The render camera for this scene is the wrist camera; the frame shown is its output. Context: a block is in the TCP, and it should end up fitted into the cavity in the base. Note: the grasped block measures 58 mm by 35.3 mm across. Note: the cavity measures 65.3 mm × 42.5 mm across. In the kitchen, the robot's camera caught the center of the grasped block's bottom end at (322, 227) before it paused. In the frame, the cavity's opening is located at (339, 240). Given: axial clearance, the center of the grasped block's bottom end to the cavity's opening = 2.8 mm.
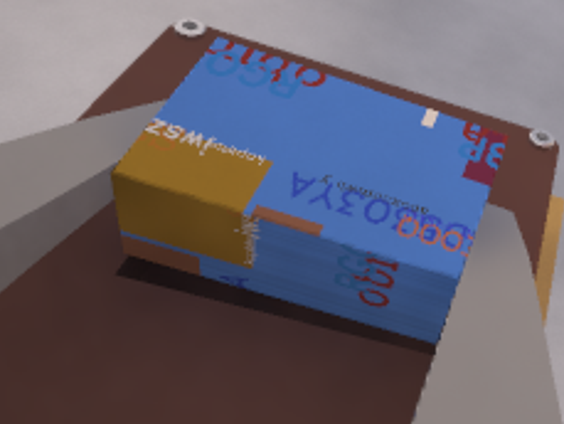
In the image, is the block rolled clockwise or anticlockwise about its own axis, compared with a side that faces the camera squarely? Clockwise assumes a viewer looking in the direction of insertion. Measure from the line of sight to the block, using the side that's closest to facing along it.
clockwise
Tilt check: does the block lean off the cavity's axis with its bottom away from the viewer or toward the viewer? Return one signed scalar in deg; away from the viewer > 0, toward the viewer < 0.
8.7
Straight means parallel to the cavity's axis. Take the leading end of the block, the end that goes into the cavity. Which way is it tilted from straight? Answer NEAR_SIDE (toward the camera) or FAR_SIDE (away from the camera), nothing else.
FAR_SIDE
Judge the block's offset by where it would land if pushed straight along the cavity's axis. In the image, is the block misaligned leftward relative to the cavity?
Yes
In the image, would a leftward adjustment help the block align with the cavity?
No
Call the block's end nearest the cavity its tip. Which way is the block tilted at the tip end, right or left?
Right
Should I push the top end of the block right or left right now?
Right
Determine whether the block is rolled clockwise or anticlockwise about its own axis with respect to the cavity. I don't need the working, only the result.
clockwise
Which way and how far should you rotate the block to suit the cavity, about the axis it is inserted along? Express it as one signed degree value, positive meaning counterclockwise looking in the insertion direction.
+2.2°
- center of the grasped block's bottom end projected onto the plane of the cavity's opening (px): (320, 236)
